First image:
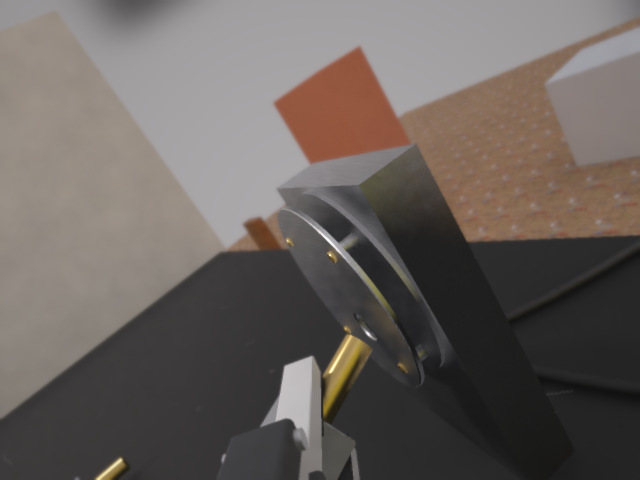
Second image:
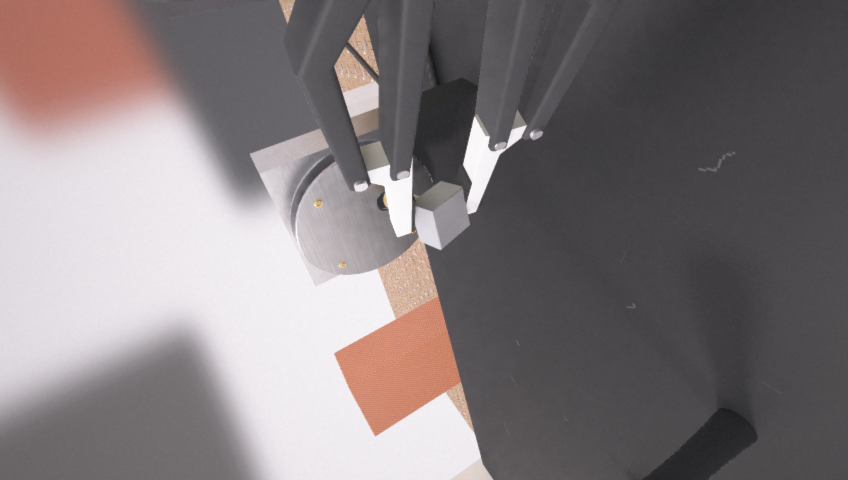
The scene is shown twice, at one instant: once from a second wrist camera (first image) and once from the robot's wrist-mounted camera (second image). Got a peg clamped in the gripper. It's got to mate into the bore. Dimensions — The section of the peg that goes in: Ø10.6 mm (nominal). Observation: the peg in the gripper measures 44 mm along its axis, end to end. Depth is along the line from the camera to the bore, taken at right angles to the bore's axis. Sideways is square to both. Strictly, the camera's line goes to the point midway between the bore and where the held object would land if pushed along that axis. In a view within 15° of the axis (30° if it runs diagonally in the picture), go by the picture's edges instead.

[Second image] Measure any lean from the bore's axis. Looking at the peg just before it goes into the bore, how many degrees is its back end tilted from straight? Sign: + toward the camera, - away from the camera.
+4.1°

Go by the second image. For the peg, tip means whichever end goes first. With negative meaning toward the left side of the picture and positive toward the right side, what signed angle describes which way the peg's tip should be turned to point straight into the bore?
+19.8°

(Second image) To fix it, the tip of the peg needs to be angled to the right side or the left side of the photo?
It needs to be angled to the right side.

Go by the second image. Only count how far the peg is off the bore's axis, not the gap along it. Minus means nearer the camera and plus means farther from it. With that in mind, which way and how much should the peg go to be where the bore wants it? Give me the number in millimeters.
+5.1 mm
